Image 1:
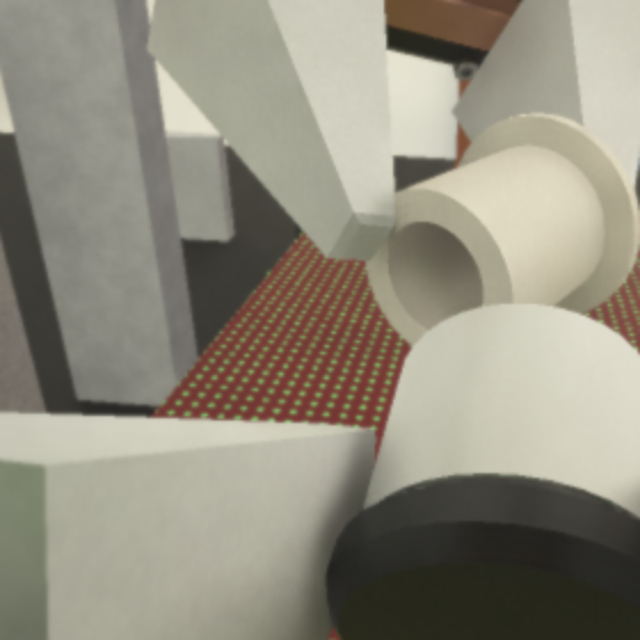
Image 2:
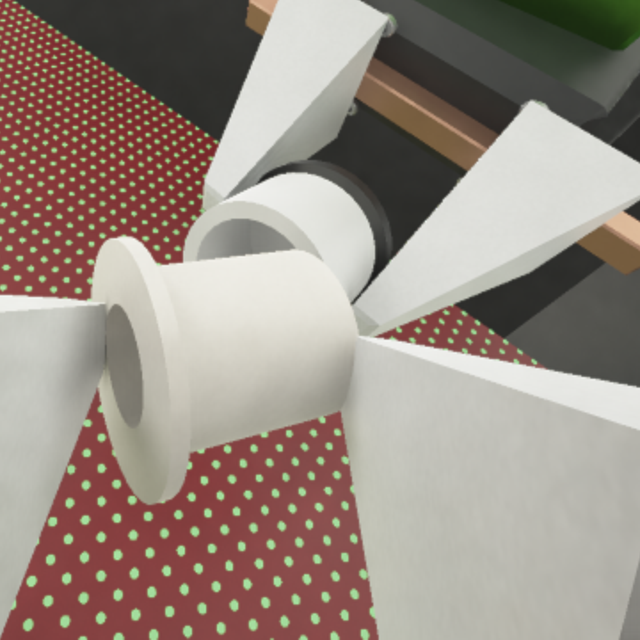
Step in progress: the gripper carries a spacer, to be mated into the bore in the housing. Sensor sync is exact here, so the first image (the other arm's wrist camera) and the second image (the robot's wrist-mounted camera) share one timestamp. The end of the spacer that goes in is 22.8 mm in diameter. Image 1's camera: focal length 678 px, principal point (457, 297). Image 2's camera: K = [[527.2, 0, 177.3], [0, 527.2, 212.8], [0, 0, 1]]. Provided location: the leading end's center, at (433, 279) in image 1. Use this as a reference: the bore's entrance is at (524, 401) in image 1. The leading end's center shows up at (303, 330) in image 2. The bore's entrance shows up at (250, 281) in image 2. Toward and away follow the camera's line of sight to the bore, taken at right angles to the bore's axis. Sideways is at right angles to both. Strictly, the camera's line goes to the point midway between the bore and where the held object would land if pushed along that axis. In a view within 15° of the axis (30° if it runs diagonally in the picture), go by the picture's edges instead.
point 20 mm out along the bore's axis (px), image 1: (533, 294)
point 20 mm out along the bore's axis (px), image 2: (181, 333)
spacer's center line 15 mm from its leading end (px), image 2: (207, 348)
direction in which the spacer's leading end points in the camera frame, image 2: [0.92, -0.07, 0.39]
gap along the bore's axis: 11.0 mm
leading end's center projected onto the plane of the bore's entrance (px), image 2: (332, 299)
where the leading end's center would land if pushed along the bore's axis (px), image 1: (417, 340)

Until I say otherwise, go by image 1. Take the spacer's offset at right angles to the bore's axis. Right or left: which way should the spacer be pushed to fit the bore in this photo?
It should be pushed to the right.

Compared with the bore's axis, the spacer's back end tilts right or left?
right

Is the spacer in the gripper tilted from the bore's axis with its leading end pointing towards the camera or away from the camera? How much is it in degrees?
7° towards

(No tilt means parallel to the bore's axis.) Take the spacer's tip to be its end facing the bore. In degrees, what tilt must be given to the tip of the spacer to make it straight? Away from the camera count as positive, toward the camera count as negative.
+7°

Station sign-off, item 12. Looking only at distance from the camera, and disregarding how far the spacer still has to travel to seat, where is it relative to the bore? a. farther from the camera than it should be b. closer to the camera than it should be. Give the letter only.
b

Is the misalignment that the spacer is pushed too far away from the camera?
No
